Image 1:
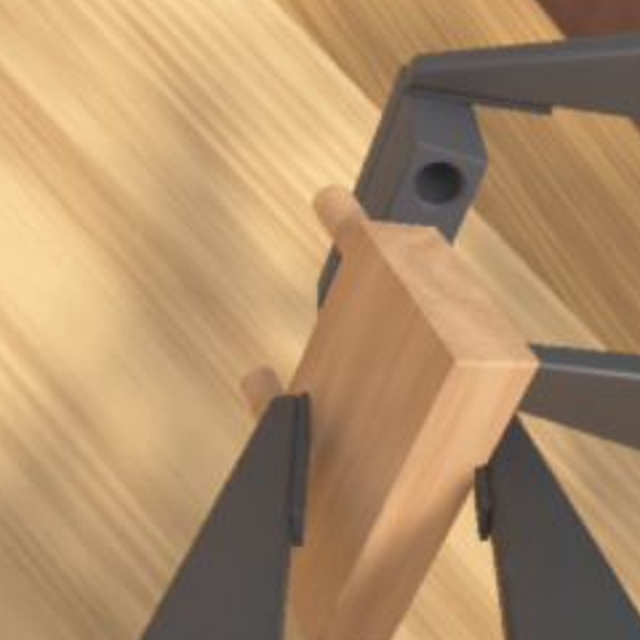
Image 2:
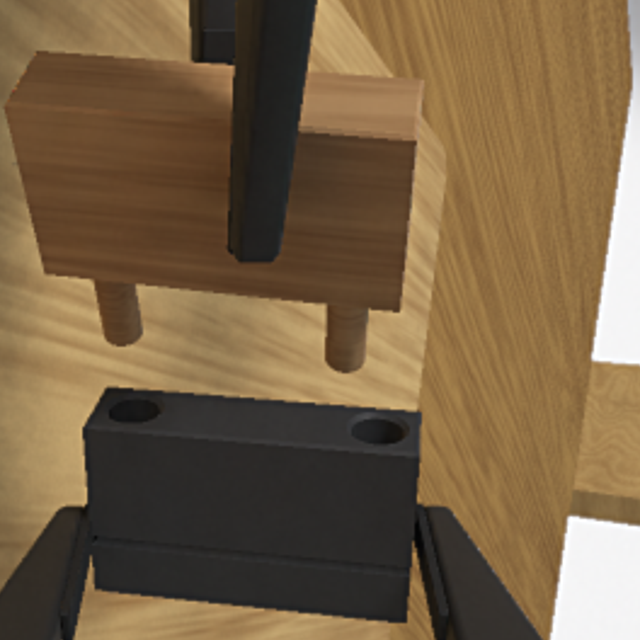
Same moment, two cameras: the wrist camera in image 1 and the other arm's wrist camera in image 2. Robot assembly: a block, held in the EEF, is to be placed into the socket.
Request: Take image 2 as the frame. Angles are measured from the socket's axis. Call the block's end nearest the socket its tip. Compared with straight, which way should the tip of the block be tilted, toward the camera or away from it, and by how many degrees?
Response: Toward the camera, 21°
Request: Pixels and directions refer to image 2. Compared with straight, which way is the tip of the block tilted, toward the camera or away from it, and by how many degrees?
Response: Away from the camera, 21°
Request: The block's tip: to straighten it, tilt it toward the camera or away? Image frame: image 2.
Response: Toward, by 21°.
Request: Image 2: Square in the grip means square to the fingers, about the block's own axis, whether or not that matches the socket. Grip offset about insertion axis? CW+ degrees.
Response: +24°
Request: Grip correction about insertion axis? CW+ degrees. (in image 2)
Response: -24°
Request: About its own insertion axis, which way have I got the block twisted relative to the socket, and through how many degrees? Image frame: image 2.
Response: Clockwise, through 2 degrees.
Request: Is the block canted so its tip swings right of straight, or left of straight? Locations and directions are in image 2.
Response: Right
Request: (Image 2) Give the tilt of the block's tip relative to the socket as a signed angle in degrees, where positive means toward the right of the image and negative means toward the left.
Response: +2°
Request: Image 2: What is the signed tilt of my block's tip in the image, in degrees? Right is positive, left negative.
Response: 2°
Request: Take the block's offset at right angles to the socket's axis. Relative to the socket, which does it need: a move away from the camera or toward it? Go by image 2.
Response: toward
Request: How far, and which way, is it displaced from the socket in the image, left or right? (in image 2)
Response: 2.7 mm left
